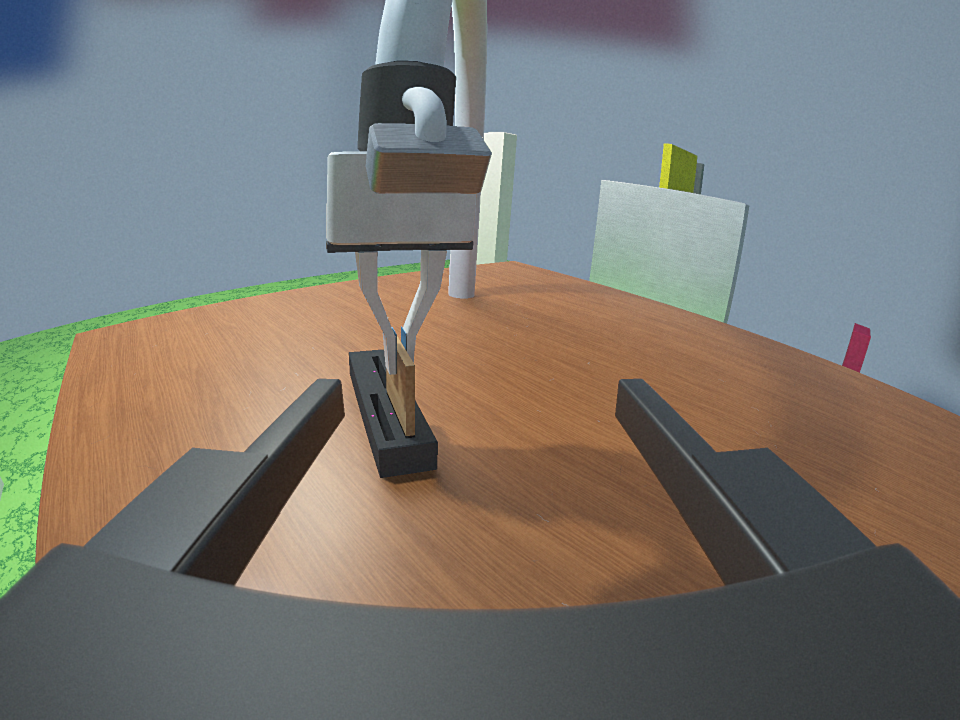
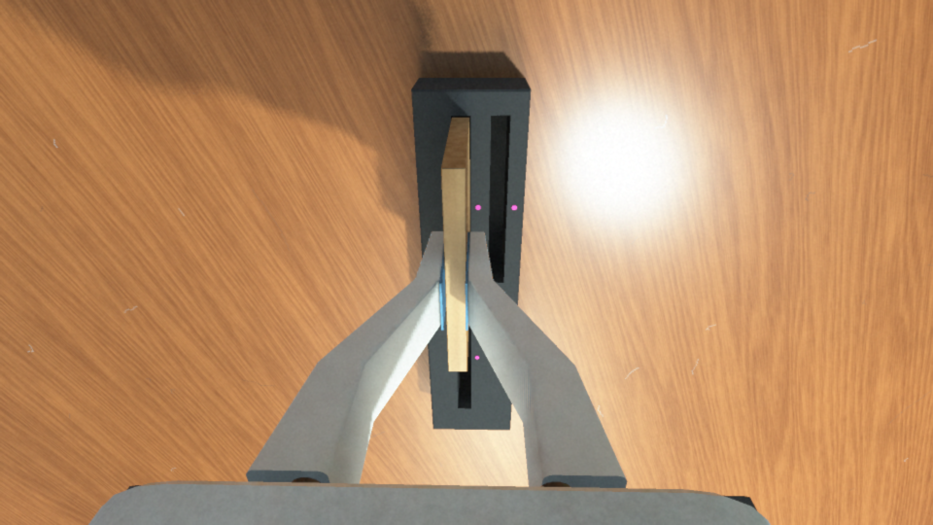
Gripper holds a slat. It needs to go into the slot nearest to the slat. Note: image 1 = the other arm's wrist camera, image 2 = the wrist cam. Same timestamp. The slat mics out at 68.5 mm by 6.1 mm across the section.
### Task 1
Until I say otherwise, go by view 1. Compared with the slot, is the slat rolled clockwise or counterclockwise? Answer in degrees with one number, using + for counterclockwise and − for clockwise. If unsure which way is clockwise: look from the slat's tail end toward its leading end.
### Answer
0
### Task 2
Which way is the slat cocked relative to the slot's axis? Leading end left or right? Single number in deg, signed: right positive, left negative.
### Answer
0
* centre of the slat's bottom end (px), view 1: (399, 411)
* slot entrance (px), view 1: (399, 413)
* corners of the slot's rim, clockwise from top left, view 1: (386, 392), (394, 391), (415, 437), (405, 438)
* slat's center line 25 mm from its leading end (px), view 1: (399, 380)
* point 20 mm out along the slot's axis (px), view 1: (399, 389)
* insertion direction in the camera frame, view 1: [-0.07, 0.92, 0.39]
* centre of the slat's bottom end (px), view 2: (461, 208)
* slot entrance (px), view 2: (462, 207)
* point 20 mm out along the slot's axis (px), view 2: (460, 230)
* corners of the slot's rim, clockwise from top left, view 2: (451, 115), (470, 115), (471, 282), (454, 282)
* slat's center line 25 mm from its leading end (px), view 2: (459, 239)
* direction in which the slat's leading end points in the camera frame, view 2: [0.02, -0.51, 0.86]
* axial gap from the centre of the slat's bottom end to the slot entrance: 1 mm
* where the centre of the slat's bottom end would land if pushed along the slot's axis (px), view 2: (462, 207)
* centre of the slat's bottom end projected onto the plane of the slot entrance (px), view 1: (399, 413)
